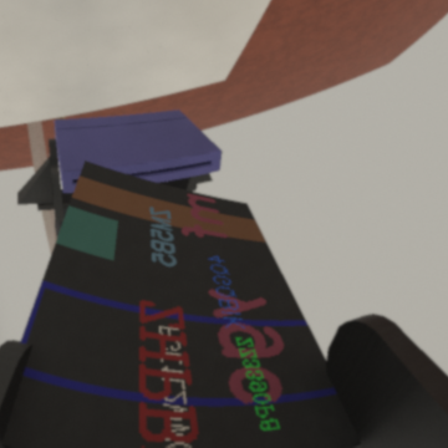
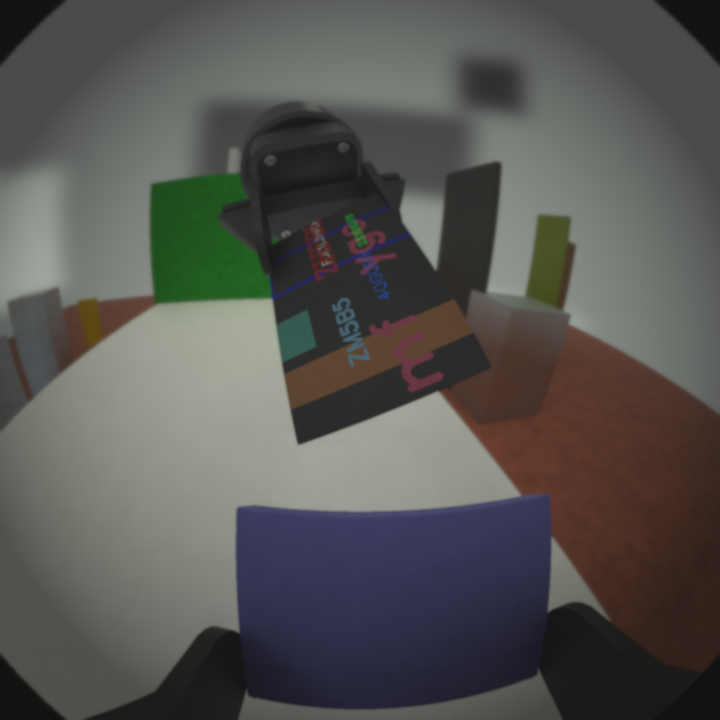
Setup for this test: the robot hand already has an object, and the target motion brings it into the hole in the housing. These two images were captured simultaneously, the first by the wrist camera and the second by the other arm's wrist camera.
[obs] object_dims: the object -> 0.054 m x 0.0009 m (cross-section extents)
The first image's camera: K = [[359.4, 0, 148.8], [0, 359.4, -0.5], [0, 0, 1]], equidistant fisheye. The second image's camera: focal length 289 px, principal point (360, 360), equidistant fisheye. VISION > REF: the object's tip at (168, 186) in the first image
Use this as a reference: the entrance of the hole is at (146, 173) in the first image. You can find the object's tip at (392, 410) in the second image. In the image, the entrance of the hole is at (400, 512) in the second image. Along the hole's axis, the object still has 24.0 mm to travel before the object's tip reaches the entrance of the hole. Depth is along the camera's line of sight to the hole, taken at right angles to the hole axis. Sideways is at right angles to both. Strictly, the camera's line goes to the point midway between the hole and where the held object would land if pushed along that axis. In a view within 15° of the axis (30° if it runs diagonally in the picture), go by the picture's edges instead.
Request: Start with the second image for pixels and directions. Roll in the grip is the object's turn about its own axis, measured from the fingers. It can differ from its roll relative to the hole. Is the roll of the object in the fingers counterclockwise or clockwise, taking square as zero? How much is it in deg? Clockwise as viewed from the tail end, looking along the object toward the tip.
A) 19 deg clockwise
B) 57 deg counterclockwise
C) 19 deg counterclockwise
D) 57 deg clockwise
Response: A
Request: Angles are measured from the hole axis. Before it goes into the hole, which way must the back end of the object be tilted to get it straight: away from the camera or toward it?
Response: The back end must be tilted 2° toward the camera.
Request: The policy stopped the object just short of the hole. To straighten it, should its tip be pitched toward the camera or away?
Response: Its tip should be pitched away from the camera.
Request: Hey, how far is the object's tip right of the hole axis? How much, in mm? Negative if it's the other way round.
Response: -1
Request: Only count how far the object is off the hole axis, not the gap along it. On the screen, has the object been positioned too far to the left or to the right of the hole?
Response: It has been positioned too far to the left.
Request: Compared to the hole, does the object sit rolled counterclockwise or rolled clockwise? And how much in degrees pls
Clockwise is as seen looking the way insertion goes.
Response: 19 deg clockwise
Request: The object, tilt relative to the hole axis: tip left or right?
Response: right
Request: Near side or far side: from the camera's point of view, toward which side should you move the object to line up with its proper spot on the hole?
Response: Near side
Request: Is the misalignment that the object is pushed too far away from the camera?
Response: Yes
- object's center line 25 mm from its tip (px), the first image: (175, 234)
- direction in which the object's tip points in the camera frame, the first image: [-0.01, -0.01, 1.00]
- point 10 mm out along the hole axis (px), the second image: (399, 463)
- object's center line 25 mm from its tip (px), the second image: (363, 330)
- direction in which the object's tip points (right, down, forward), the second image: [0.28, 0.83, -0.48]
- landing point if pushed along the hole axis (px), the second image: (394, 508)
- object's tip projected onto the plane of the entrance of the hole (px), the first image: (146, 151)
